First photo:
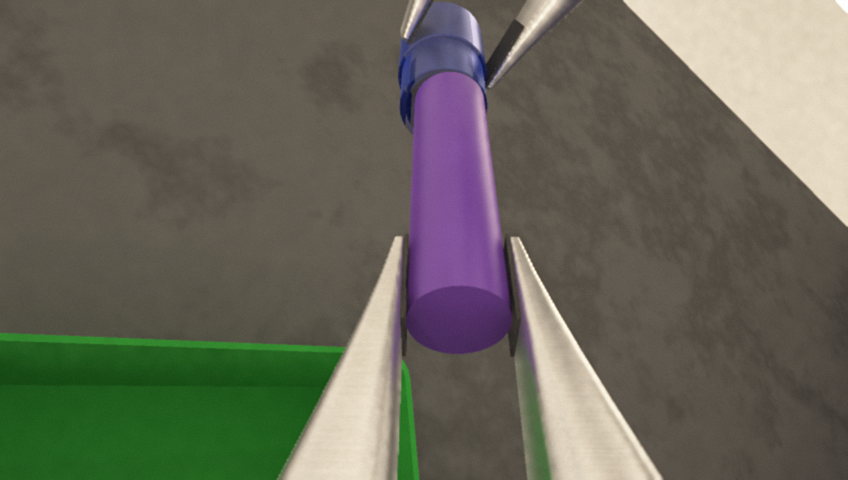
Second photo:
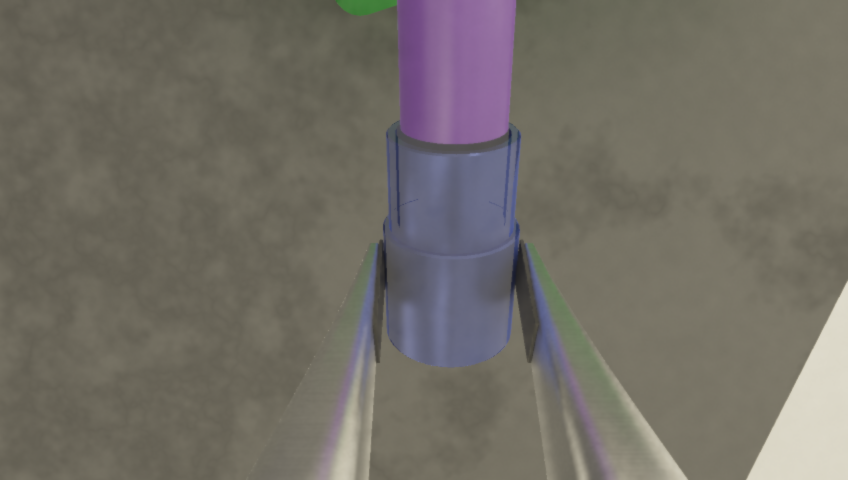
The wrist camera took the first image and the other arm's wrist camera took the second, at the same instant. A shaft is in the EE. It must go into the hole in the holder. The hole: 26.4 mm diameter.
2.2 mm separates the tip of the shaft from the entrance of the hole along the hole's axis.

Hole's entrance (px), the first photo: (443, 108)
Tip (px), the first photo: (449, 103)
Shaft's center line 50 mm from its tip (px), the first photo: (453, 194)
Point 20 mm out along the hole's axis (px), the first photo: (444, 139)
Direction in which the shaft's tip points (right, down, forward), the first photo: [0.01, -0.68, 0.74]
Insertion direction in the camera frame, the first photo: [0.01, -0.67, 0.74]
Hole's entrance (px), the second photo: (453, 131)
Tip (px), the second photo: (454, 126)
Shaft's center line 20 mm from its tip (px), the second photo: (455, 31)
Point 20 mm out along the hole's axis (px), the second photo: (455, 39)
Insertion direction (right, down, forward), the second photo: [0.00, 0.88, 0.48]
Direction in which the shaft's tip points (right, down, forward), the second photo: [0.01, 0.88, 0.47]
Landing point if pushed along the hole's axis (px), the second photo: (453, 136)
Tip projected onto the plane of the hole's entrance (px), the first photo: (449, 100)
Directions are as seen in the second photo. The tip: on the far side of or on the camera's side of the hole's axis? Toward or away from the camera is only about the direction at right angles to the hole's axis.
Camera's side
